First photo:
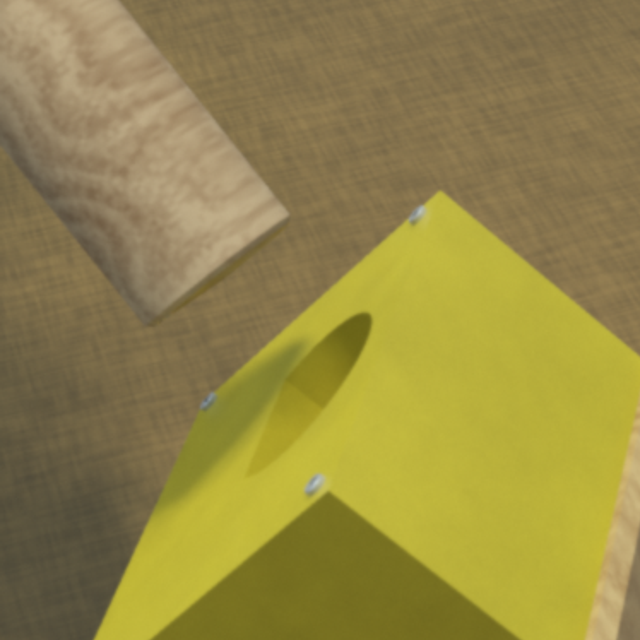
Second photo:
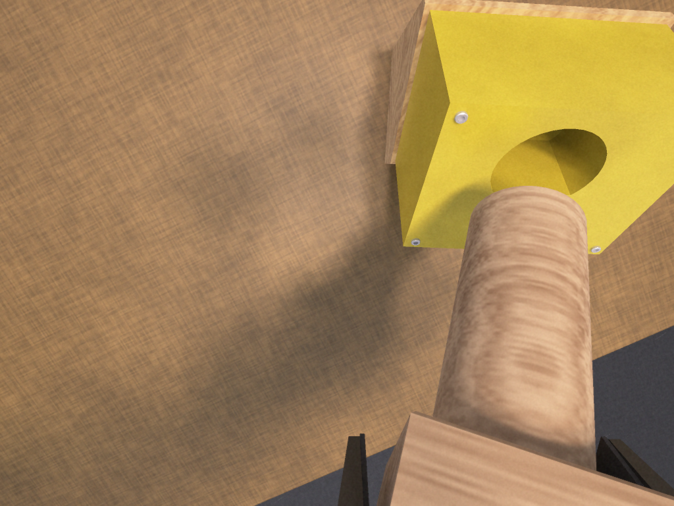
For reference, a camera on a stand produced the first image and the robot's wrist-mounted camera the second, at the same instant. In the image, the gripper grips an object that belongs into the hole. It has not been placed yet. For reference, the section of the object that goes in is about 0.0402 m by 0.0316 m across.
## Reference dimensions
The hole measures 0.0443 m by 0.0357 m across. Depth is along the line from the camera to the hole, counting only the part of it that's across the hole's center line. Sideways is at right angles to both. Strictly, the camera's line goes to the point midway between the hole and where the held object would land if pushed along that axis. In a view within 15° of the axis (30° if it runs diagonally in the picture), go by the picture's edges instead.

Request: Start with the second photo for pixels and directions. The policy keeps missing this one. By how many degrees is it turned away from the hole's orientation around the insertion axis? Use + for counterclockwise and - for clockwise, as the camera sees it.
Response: 4°
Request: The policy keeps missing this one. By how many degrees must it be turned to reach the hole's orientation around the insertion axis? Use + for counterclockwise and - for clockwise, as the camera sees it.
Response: -4°
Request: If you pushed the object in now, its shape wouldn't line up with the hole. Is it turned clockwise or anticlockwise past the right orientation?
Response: It's turned anticlockwise past it.
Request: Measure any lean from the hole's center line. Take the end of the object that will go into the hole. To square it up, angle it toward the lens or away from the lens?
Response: Toward the lens
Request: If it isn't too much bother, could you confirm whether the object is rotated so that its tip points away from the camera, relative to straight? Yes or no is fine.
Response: Yes
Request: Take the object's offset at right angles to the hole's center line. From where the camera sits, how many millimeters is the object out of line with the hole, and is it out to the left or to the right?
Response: 13 mm, to the left
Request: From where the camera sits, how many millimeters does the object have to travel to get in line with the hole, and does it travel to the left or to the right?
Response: 13 mm, to the right
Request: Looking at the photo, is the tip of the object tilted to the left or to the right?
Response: To the right.
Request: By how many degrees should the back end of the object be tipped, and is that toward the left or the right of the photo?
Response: 13°, toward the right.
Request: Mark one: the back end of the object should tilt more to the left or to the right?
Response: right
